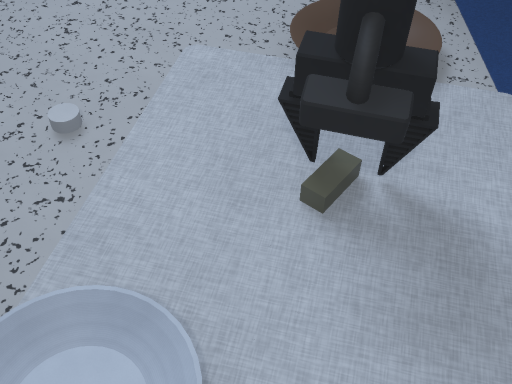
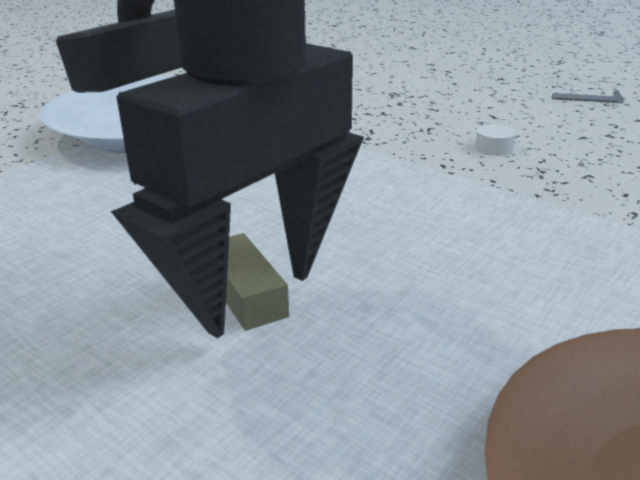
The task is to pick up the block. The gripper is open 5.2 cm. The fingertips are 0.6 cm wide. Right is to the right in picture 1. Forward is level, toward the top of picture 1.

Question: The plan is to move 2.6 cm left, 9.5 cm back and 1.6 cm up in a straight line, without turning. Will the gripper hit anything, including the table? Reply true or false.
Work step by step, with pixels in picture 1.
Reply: Path of the gripper's tip: (346, 166) to (327, 246)
Height above the table: 0.9 cm to 2.4 cm
After 2.8 cm, a finger hits the block at (308, 177).
Answer: true
